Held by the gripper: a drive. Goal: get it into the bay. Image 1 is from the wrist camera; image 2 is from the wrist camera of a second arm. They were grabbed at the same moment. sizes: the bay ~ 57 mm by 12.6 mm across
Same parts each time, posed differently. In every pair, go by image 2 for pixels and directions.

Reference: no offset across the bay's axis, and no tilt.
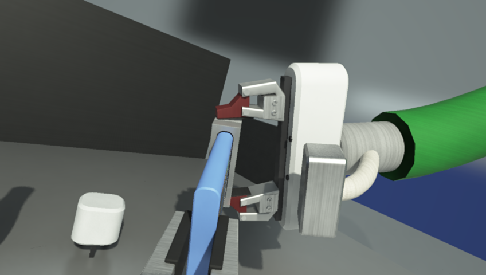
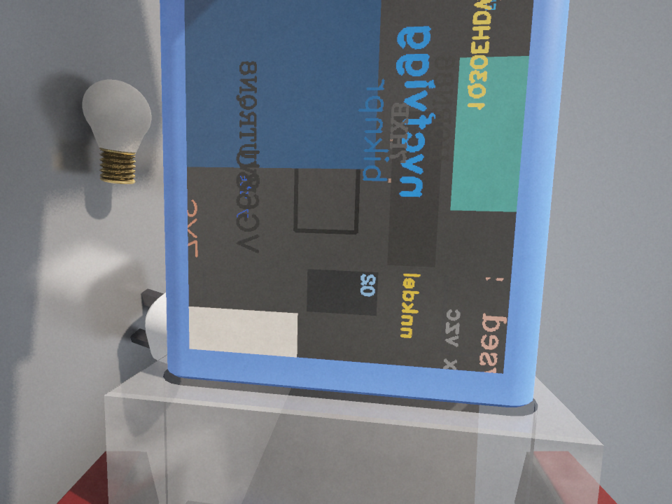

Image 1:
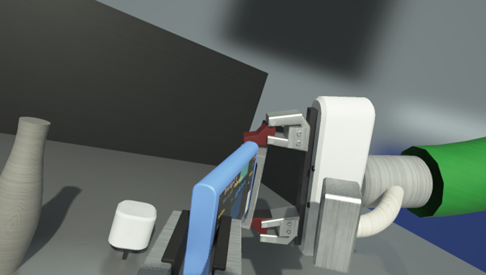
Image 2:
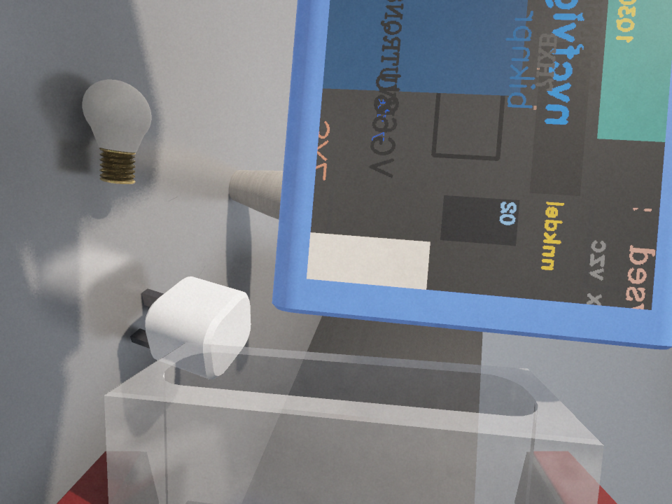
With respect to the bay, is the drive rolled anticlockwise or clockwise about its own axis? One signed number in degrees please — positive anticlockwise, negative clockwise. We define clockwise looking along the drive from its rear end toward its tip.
1

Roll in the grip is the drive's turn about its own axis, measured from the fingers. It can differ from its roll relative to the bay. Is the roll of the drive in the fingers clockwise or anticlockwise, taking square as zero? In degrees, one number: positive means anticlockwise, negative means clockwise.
-1
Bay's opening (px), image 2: (341, 379)

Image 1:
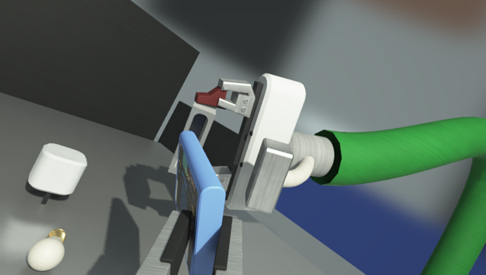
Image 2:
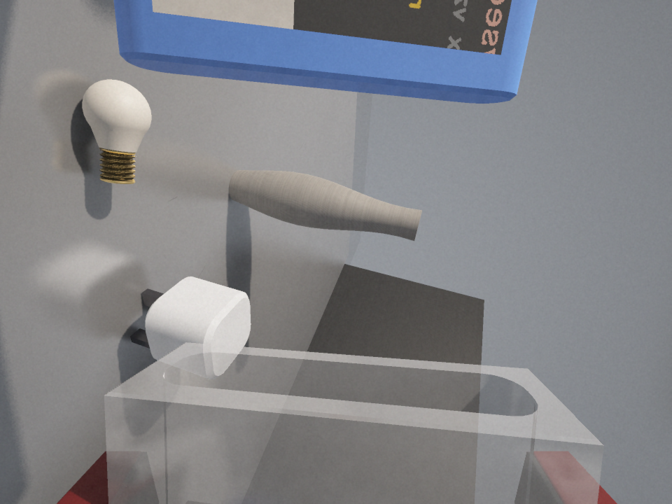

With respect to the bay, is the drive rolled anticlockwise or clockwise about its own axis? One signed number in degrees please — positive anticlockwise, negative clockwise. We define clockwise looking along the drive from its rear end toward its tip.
15

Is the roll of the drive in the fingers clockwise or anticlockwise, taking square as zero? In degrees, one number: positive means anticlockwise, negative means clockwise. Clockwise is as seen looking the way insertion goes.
0

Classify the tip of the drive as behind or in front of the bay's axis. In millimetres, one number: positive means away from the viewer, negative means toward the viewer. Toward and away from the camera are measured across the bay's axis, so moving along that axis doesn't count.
0.4
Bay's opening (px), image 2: (341, 379)

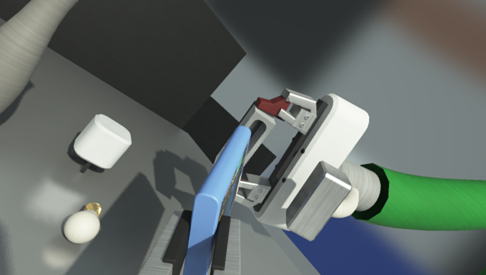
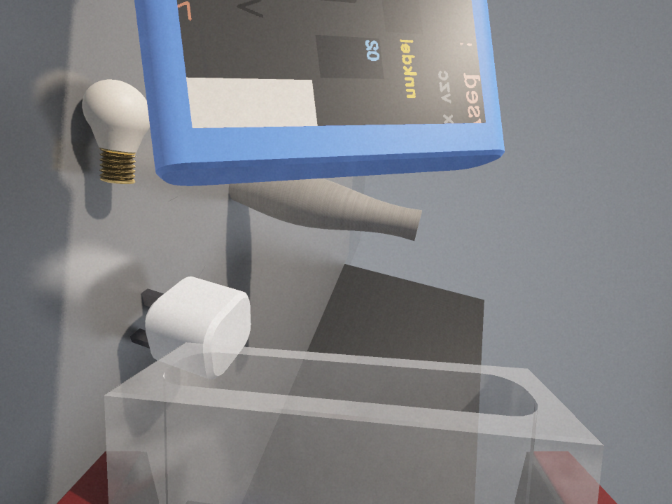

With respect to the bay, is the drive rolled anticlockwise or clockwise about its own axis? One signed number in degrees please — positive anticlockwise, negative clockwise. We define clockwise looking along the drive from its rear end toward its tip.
23

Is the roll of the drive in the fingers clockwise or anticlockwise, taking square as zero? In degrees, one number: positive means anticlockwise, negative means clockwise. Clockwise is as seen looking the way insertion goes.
-3

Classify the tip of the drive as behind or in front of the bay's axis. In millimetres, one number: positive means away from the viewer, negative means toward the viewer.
3.8
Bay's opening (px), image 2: (341, 379)
